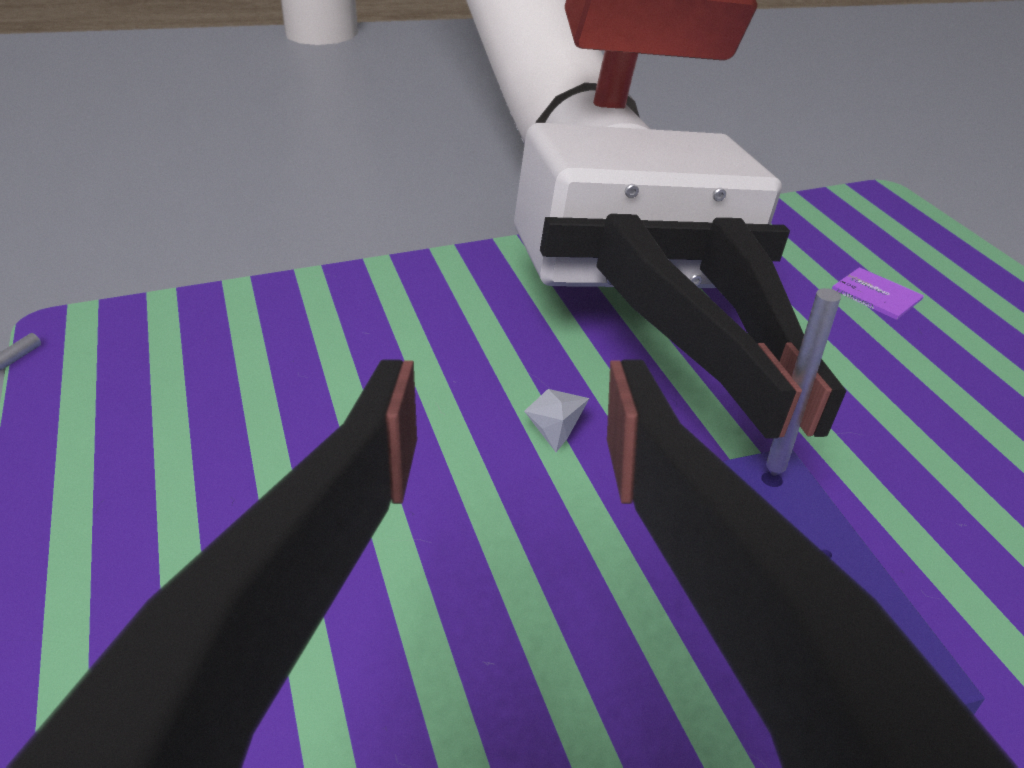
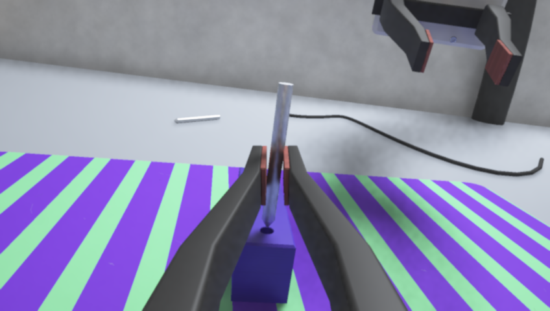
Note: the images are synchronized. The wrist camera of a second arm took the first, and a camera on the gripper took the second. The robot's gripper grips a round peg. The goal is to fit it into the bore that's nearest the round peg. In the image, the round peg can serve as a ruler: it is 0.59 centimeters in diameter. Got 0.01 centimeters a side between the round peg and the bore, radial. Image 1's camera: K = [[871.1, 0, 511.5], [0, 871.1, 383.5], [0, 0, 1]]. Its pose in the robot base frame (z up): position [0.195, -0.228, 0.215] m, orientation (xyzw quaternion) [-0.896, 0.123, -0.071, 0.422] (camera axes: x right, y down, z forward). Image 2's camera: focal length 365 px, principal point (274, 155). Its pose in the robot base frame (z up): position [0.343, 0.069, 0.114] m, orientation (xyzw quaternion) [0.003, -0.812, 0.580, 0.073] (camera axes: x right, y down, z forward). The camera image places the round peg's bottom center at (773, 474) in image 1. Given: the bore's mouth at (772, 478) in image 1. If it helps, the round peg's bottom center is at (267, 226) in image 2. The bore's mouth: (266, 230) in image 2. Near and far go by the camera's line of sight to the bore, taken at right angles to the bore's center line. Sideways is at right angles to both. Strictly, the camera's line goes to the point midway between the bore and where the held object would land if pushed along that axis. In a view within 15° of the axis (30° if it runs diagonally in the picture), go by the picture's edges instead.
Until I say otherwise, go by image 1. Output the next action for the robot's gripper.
It's lined up and straight, so slide it straight in.
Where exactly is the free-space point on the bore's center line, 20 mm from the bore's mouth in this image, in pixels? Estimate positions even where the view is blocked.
(787, 429)
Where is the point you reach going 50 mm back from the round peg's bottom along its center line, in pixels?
(815, 338)
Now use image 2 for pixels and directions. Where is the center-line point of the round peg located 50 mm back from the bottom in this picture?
(281, 117)
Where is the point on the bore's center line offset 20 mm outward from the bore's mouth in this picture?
(272, 189)
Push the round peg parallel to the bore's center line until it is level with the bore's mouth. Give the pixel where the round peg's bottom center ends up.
(266, 230)
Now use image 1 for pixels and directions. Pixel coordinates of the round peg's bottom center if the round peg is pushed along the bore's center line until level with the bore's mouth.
(772, 479)
